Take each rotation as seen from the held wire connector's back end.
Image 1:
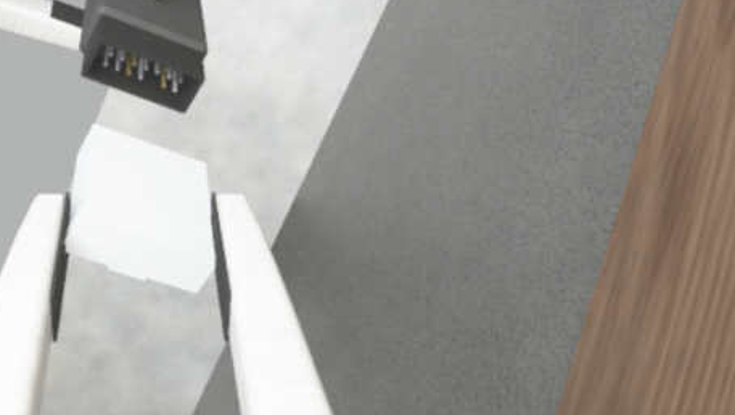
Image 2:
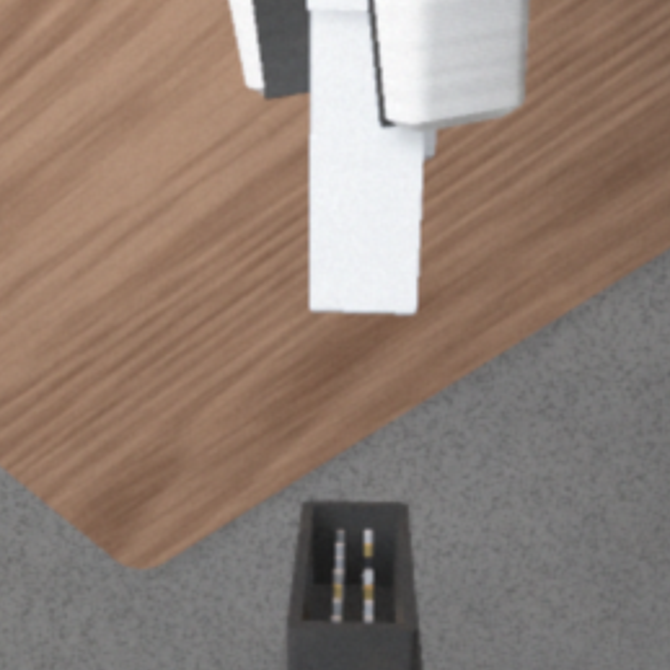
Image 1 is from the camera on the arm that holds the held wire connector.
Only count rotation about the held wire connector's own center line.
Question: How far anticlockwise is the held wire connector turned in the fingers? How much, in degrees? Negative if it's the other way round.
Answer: -24
